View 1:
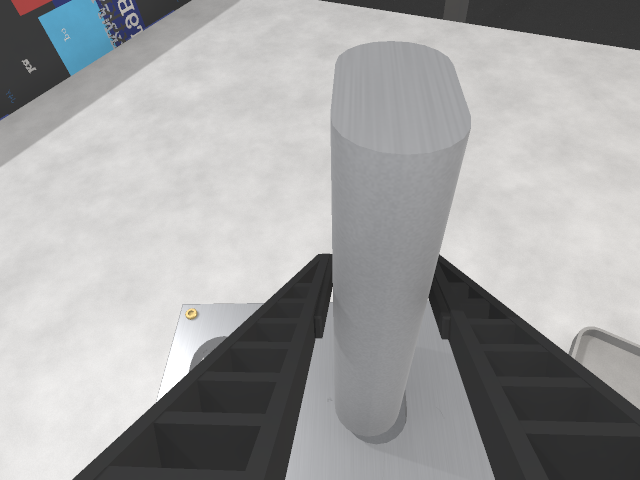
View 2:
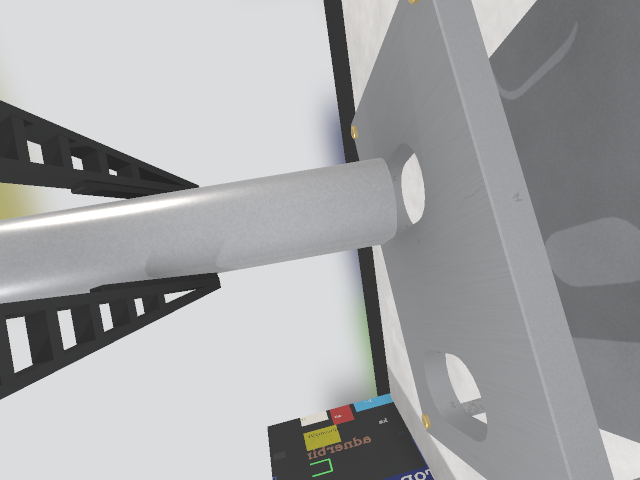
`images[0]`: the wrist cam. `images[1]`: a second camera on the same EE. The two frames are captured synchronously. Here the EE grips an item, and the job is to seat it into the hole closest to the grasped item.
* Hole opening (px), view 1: [373, 385]
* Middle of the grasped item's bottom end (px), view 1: [366, 378]
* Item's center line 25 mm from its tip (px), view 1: [370, 341]
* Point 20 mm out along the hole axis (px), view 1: [375, 362]
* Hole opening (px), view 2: [399, 192]
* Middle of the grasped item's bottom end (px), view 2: [380, 204]
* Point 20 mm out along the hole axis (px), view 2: [335, 204]
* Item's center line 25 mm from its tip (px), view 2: [299, 218]
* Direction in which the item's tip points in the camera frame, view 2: [0.98, -0.17, 0.06]
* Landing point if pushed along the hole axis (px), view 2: [401, 200]
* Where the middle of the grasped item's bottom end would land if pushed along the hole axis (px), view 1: [366, 384]
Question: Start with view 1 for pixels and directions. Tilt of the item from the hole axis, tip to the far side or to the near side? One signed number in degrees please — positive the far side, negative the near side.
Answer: -4.9
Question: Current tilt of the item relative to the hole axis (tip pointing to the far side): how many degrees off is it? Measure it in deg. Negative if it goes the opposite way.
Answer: -4.9
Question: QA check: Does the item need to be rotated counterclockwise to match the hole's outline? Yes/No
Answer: Yes
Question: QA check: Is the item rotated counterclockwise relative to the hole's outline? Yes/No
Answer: No
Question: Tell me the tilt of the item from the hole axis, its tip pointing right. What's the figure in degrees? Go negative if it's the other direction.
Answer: -2.3
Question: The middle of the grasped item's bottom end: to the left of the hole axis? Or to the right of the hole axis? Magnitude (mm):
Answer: 2.7 mm left
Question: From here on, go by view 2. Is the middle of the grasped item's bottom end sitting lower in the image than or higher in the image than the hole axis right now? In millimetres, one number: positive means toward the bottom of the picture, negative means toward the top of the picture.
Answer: +2.7
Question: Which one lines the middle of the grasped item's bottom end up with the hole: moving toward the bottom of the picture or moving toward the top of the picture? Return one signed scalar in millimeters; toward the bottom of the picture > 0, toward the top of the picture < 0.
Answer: -2.7
